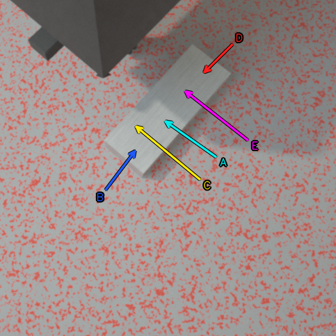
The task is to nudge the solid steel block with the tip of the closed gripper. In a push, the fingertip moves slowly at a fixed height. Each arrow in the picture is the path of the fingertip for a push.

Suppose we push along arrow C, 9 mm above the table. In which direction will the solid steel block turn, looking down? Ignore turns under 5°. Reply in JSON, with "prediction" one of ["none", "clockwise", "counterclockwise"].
{"prediction": "clockwise"}
